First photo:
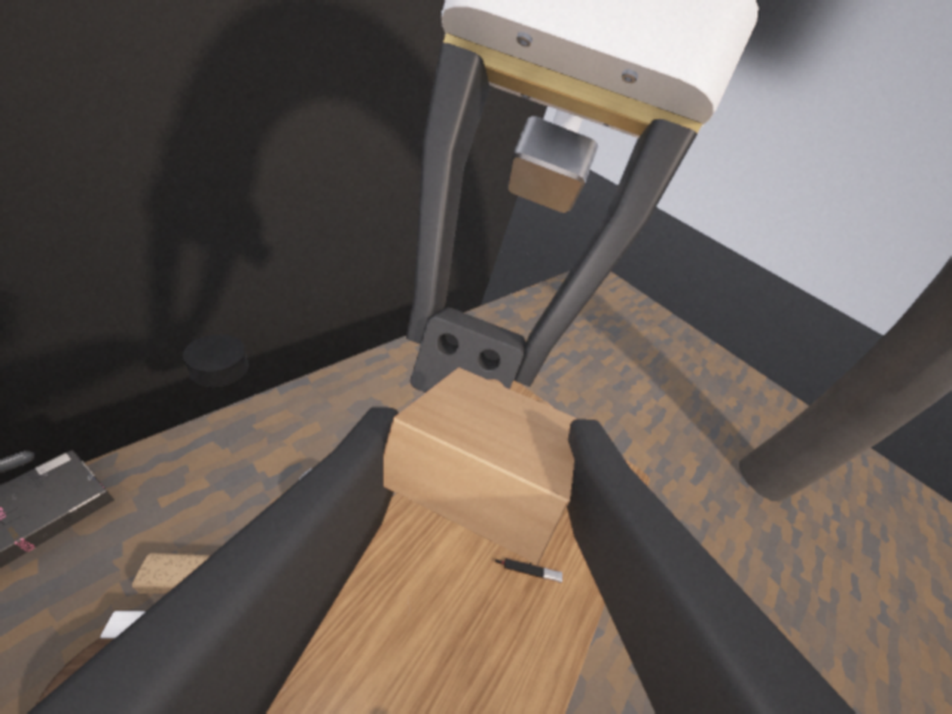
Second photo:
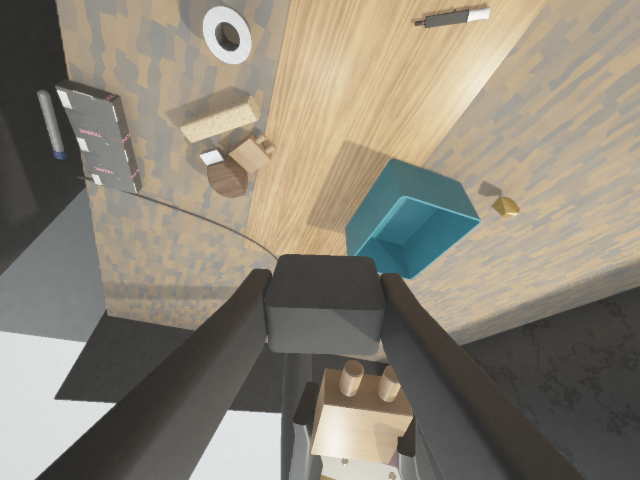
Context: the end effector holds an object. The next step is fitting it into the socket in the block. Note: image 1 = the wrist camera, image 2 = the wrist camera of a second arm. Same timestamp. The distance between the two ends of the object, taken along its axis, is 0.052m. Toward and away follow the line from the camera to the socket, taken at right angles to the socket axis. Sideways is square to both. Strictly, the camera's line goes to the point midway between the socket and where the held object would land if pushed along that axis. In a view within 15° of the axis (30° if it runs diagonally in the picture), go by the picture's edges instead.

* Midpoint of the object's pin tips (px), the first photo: [516, 400]
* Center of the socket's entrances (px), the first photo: [467, 352]
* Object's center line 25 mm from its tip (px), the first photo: [498, 433]
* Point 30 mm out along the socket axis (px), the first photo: [448, 381]
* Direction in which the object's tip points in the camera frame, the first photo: [0.27, -0.22, 0.94]
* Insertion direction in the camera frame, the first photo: [0.15, -0.28, 0.95]
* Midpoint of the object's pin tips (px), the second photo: [374, 370]
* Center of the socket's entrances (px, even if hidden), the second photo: [321, 335]
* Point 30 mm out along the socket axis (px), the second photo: [320, 386]
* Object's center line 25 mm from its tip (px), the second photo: [360, 406]
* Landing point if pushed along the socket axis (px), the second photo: [380, 333]
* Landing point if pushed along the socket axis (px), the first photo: [520, 377]

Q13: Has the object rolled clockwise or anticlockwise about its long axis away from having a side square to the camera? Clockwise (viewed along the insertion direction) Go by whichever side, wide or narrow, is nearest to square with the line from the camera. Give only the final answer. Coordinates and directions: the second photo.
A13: Clockwise

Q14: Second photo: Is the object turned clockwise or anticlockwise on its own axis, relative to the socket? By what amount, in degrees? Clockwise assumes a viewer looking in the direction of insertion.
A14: 1 degree anticlockwise

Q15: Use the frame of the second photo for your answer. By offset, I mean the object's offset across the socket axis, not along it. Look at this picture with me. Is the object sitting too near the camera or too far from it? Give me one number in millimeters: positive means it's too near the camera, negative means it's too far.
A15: -4.9 mm

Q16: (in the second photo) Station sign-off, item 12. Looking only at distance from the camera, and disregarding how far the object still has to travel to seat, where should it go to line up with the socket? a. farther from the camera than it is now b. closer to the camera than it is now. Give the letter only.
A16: b

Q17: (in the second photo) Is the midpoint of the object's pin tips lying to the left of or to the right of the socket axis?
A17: Right

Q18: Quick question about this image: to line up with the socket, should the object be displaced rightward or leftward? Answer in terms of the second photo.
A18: It should be displaced leftward.

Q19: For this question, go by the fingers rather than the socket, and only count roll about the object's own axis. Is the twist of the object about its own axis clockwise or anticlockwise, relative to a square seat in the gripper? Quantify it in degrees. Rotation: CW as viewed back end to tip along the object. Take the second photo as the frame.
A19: 16 degrees clockwise

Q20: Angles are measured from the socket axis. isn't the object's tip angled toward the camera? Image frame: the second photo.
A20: no

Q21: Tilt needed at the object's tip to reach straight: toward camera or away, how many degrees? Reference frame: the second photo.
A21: Toward, 2°

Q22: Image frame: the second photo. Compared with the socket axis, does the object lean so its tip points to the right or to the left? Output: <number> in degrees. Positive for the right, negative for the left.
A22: 8

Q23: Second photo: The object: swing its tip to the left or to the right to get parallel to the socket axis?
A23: Left

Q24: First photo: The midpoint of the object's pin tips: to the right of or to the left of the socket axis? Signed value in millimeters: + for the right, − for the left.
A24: 22.1

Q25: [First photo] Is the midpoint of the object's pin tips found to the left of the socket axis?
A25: No
